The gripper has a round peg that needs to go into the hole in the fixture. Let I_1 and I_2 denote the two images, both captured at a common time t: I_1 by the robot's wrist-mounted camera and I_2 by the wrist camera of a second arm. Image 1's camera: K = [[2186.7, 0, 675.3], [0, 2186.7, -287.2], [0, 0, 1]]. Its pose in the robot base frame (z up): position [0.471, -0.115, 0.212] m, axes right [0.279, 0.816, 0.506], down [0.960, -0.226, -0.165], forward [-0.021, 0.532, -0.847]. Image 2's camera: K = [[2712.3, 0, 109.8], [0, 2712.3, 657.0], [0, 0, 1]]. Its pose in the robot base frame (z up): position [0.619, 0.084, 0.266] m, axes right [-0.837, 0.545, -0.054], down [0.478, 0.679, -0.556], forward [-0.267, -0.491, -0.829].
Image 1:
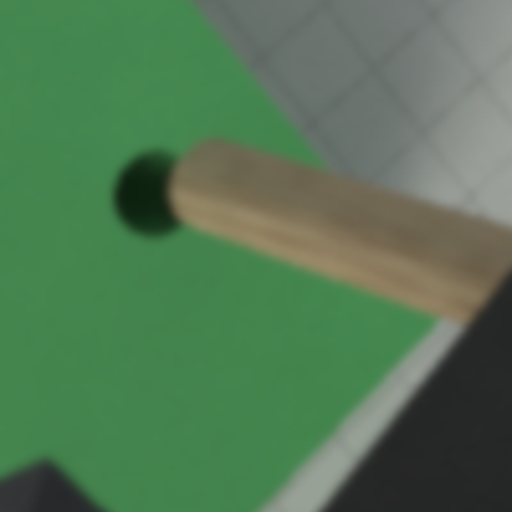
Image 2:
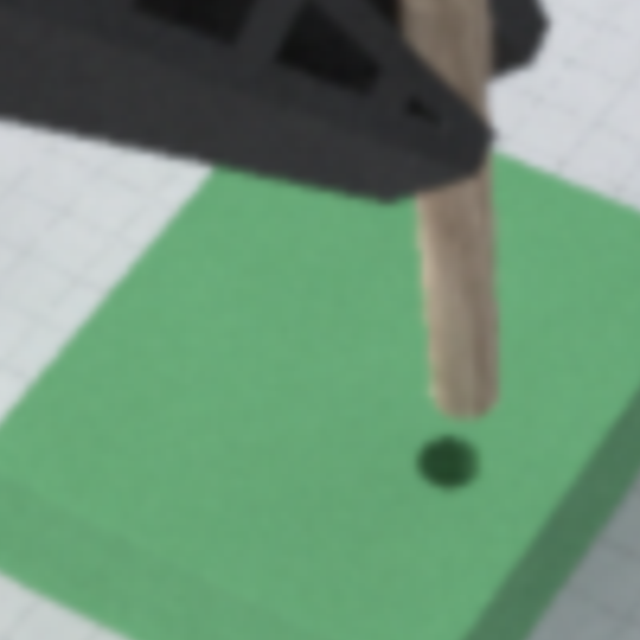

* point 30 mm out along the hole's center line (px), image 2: [464, 283]

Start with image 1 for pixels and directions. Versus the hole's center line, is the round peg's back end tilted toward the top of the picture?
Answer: no

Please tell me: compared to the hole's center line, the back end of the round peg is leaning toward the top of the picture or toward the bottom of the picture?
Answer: down

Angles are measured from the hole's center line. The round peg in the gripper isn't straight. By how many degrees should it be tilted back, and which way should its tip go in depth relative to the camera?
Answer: 12°, tip away from the camera

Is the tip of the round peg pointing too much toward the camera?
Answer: Yes
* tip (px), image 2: [466, 390]
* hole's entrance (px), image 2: [449, 462]
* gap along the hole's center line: 13 mm
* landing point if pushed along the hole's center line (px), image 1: [162, 180]
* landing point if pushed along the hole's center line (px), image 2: [460, 463]

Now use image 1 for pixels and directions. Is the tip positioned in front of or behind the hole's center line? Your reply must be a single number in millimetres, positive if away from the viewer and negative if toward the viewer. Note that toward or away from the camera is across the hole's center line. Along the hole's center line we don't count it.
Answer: 0
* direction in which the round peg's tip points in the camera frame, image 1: [-0.66, 0.00, 0.76]
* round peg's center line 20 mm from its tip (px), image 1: [343, 227]
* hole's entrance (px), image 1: [155, 193]
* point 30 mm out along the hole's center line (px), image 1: [277, 201]
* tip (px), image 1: [211, 183]

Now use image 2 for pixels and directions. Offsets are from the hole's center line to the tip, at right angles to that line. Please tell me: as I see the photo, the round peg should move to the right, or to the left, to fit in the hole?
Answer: To the left

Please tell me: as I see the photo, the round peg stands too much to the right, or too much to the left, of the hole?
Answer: Too much to the right
